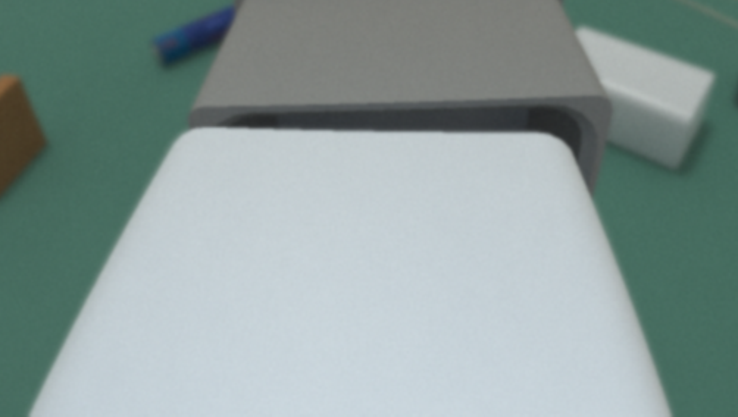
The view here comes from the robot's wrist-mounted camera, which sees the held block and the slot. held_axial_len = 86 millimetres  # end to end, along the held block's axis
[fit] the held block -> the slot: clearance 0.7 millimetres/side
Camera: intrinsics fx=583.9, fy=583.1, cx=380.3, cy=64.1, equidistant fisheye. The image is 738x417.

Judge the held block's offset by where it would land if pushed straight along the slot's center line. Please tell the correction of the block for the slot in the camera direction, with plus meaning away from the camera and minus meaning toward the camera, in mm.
+5.6 mm

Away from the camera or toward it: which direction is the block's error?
Toward the camera.

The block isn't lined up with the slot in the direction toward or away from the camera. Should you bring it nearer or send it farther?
Farther

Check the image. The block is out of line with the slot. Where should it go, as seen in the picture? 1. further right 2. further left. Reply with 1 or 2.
1

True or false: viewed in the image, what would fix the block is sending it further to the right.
True

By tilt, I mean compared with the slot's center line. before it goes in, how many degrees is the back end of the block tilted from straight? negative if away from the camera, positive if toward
+7°

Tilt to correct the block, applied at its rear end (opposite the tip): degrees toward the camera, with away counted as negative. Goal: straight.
-7°

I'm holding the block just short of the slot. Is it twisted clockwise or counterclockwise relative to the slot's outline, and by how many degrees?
Clockwise, 2 degrees.

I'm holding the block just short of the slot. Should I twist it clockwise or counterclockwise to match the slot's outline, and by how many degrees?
Counterclockwise, 2 degrees.
